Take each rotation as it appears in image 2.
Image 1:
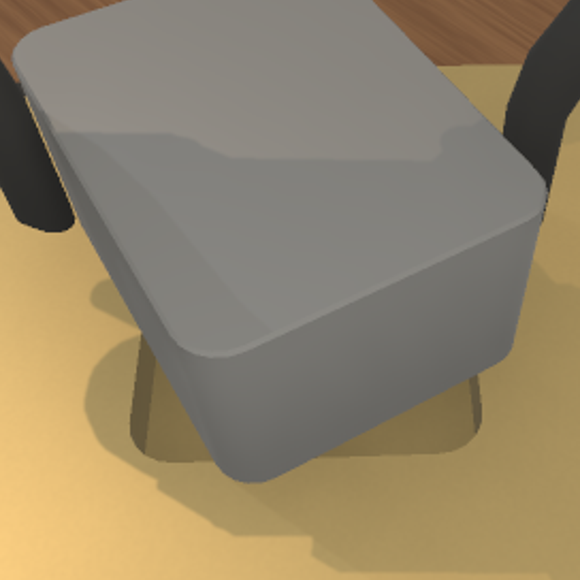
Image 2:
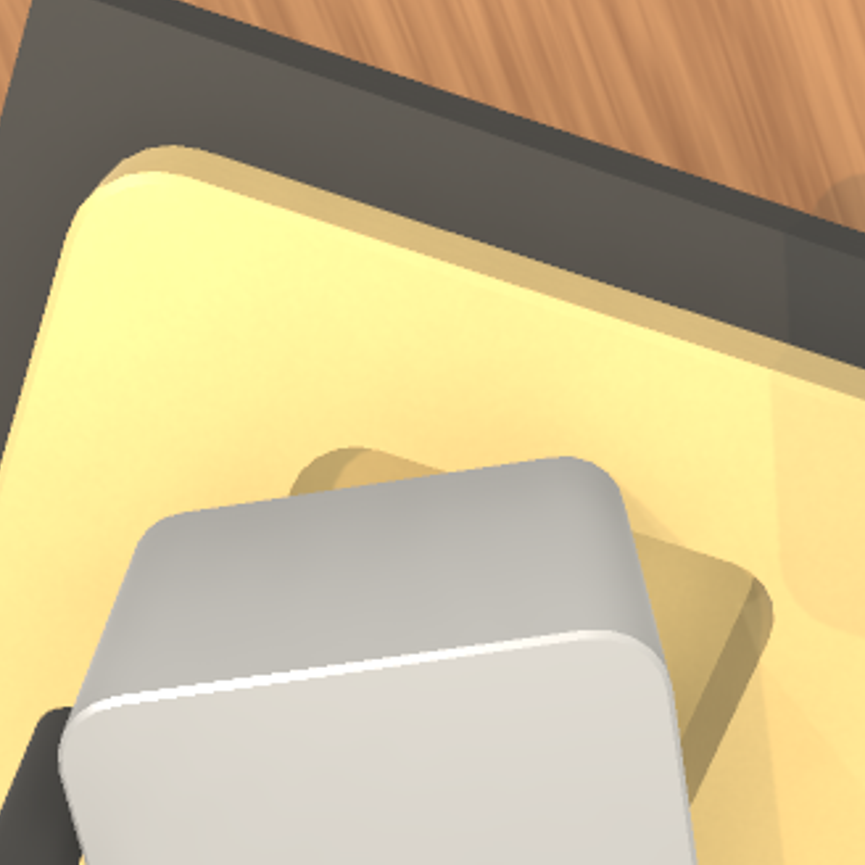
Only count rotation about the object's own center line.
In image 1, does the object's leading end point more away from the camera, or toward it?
away
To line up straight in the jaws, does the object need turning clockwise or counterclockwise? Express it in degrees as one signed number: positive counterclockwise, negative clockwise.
-31
